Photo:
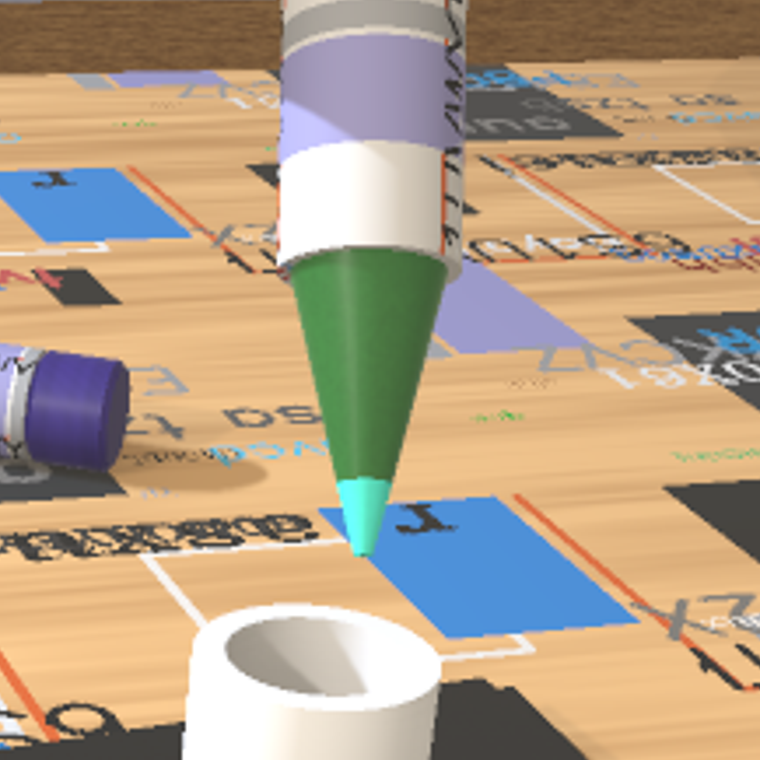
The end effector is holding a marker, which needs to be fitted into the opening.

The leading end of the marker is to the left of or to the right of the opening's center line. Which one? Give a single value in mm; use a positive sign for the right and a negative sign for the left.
+3.1

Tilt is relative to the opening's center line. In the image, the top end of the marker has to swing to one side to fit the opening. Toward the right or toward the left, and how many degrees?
Toward the right, 5.6°

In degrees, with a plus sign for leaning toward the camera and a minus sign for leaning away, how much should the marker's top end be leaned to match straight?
+33.6°

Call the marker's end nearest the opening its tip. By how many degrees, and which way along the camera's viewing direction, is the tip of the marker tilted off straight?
33.6° toward the camera
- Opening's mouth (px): (317, 655)
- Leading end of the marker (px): (363, 555)
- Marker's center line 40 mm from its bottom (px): (371, 122)
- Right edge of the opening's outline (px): (409, 665)
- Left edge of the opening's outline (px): (225, 645)
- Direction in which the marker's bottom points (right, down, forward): [-0.03, 1.00, -0.05]
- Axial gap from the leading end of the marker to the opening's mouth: 10.6 mm
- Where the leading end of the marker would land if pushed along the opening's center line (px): (350, 661)
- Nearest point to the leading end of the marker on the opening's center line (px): (329, 549)
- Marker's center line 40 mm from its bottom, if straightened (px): (418, 110)
